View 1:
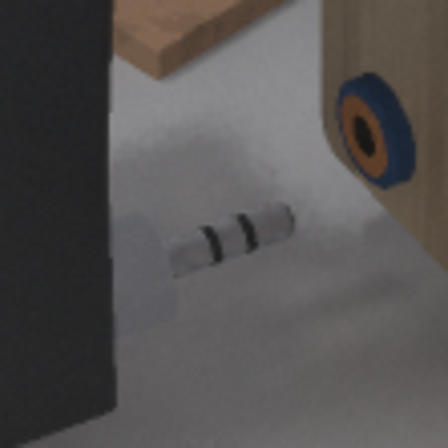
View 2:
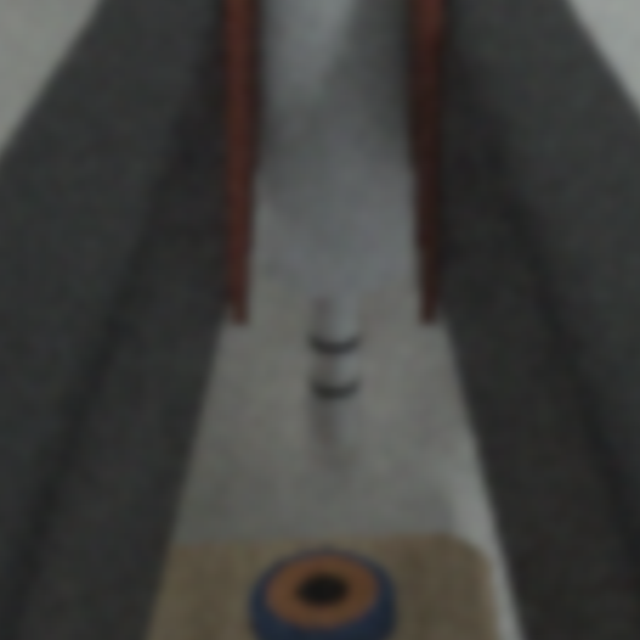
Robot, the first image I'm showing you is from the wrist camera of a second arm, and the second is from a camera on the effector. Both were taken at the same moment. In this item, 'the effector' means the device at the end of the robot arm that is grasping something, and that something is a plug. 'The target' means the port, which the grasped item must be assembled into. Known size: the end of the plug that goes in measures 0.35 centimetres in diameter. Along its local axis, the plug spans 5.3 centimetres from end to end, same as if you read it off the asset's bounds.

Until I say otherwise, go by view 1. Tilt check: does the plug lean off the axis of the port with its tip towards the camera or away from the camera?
Towards
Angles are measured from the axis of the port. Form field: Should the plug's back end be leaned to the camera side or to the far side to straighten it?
The back end should be leaned 2° to the camera side.
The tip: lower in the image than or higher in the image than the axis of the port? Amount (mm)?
Lower, 4.3 mm
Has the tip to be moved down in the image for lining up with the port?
No
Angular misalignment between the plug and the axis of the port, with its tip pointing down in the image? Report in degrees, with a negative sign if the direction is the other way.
2
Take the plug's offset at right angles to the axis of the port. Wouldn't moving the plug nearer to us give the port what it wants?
Yes
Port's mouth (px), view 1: (364, 136)
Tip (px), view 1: (288, 217)
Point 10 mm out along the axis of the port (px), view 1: (269, 173)
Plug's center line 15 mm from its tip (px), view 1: (141, 269)
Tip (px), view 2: (334, 438)
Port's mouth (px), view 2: (322, 590)
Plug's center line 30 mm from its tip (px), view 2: (334, 51)
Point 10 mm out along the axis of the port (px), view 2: (314, 463)
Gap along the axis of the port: 7.3 mm
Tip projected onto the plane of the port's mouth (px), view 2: (339, 527)
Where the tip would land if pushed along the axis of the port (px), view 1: (357, 190)
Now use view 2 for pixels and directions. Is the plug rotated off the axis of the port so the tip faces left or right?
Left
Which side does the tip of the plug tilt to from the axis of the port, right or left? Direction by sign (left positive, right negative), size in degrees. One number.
3
